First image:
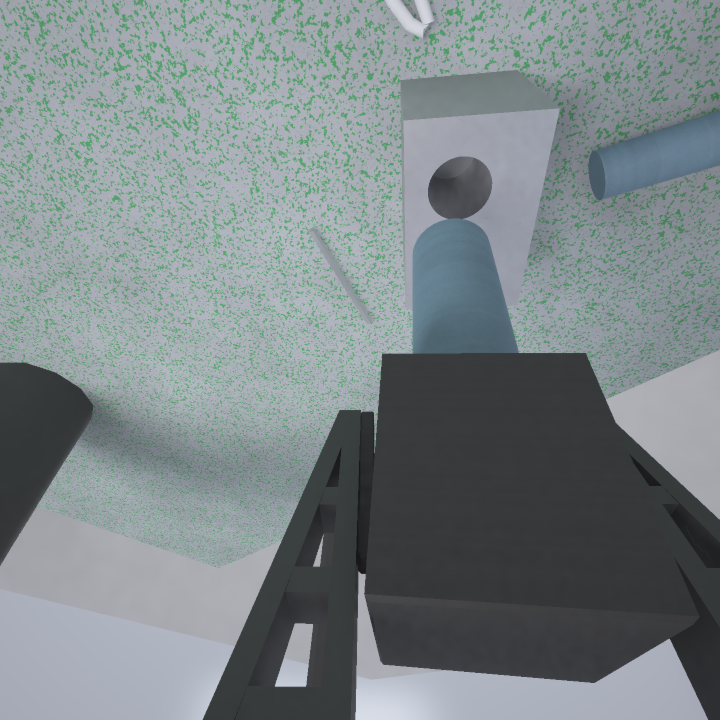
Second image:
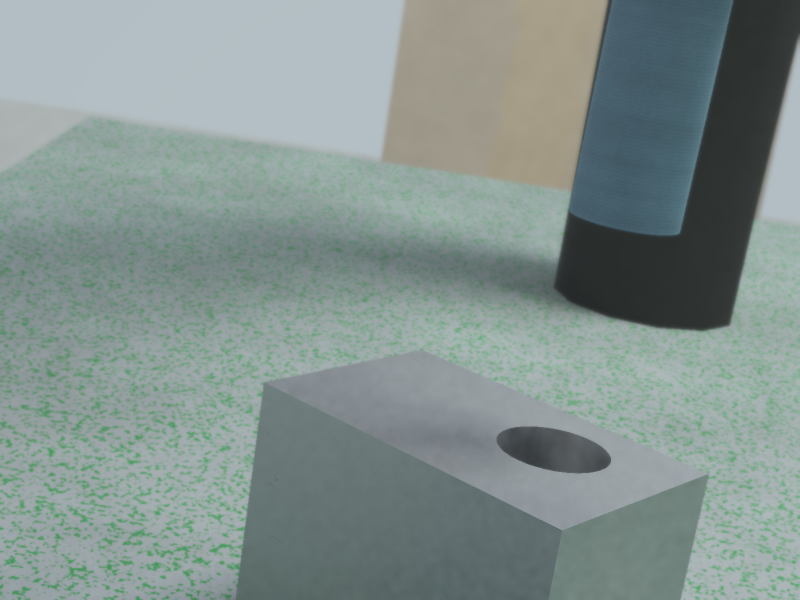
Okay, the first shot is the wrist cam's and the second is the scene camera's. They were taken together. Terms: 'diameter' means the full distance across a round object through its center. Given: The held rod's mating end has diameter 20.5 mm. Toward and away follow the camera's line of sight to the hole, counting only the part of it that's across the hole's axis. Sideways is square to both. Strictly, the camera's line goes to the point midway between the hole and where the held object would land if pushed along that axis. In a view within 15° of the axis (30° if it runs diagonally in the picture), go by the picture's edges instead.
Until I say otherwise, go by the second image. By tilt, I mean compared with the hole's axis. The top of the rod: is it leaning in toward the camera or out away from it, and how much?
Out away from the camera, 2 degrees
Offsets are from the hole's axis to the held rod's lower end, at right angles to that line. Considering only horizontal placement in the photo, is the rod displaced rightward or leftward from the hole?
It's displaced rightward.
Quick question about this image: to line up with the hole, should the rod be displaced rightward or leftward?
It should be displaced leftward.
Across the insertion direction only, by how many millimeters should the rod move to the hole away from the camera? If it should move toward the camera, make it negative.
-6.0 mm
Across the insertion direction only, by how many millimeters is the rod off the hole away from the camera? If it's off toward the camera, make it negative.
+6.0 mm
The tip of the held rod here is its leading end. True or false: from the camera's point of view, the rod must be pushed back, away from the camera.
False
